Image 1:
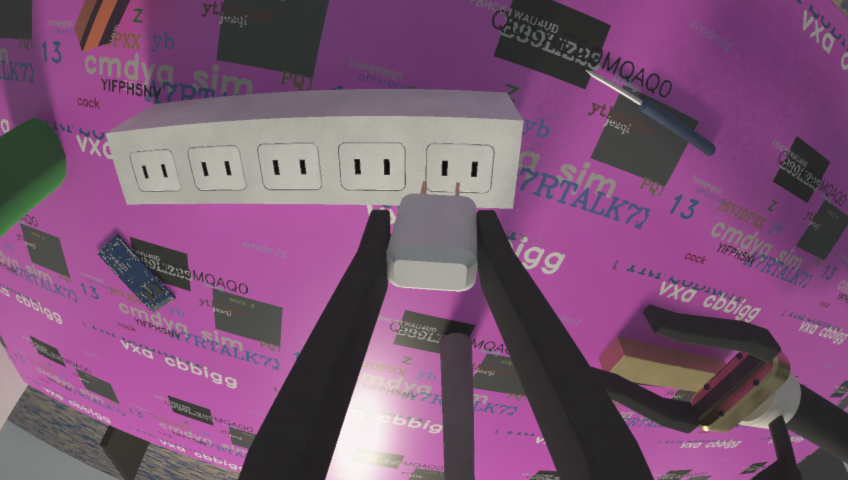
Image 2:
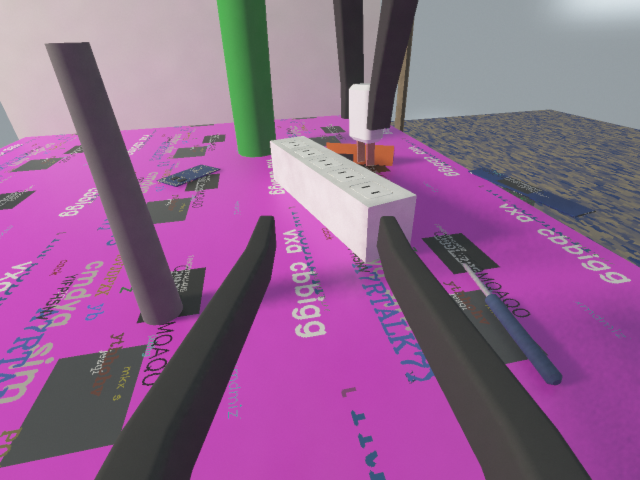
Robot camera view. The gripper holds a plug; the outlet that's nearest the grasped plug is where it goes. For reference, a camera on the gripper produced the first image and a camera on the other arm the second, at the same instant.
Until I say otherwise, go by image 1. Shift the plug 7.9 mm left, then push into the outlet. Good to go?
Not yet. That move goes the wrong way. Tilt the plug's back end 4° right, pivoting on its leading end. Shift the plug 7.9 mm right. Then slide it straight in.
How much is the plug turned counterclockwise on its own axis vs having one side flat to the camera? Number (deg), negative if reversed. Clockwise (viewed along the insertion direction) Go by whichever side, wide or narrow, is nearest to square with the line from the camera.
+5
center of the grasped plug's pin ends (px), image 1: x=441, y=188
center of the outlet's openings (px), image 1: x=459, y=168
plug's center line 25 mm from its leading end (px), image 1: x=436, y=222
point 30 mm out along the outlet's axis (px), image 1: x=463, y=203
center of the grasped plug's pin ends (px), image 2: x=365, y=163
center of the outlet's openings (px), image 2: x=370, y=189
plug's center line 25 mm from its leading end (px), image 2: x=365, y=128
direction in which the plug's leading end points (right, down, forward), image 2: [0.05, 0.88, 0.46]
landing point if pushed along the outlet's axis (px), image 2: x=364, y=186
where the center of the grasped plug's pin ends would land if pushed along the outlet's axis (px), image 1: x=440, y=169
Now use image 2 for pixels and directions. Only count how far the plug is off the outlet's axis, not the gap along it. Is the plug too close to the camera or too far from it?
Too far
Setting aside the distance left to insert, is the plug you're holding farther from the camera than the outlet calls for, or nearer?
Farther
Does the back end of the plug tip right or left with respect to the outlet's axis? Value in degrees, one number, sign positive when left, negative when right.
+2
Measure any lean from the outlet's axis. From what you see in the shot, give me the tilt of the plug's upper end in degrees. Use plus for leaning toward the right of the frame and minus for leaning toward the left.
-2°
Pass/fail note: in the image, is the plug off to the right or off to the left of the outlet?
Off to the left
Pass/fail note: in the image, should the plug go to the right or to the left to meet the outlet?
To the right
